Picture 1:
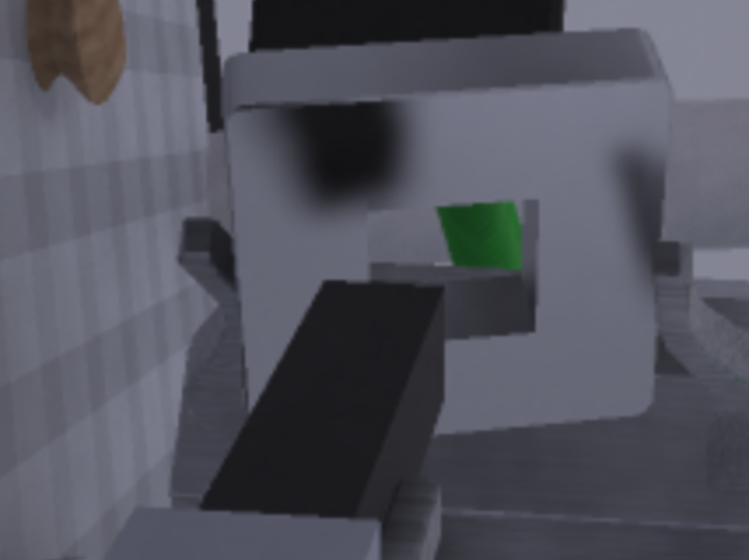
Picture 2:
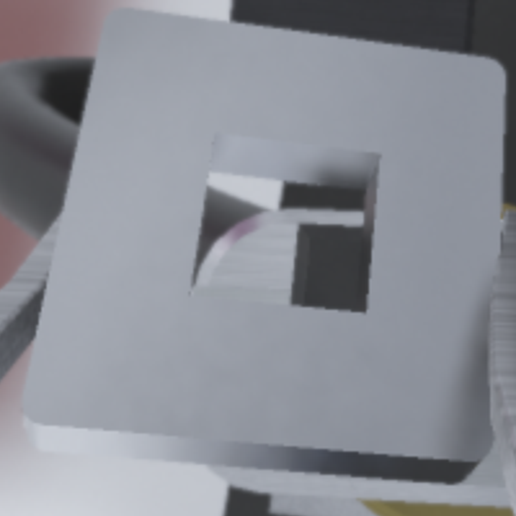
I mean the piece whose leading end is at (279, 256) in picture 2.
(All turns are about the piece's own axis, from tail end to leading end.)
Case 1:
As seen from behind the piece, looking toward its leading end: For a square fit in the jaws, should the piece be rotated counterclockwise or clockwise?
clockwise
